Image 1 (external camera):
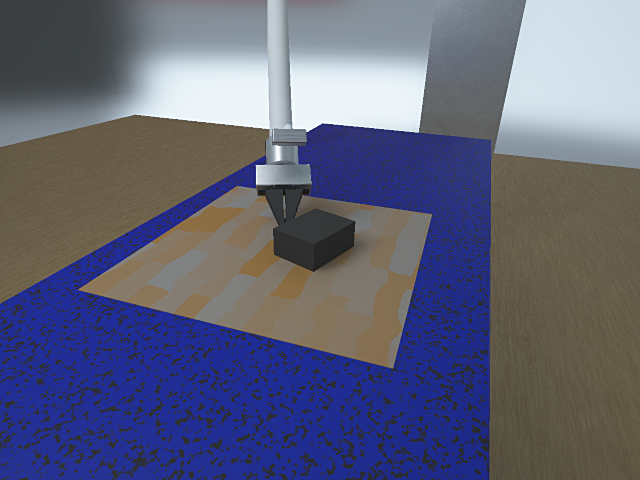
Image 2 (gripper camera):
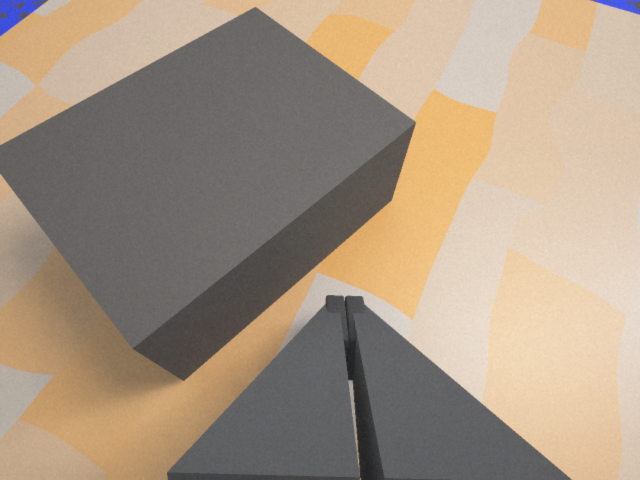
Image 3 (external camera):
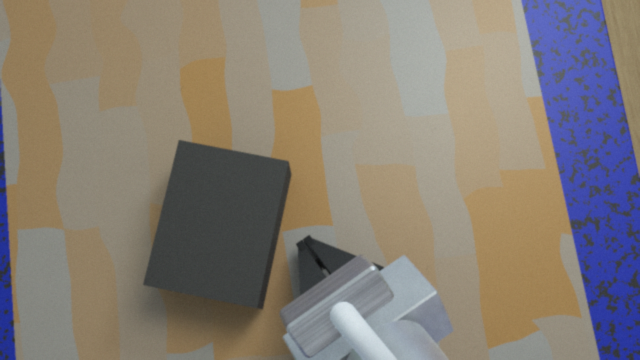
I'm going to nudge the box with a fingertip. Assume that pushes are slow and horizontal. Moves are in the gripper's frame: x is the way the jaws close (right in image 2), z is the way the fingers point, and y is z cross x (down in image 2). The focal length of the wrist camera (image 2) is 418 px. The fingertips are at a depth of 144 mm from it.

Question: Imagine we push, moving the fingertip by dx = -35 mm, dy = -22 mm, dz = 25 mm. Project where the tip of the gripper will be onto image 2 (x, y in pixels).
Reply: (250, 226)

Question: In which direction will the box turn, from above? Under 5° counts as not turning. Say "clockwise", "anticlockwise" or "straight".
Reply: straight

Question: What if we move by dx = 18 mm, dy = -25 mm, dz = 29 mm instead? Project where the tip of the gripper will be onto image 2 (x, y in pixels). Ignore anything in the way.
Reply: (390, 219)

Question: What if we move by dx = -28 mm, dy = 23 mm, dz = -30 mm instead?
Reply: (251, 429)
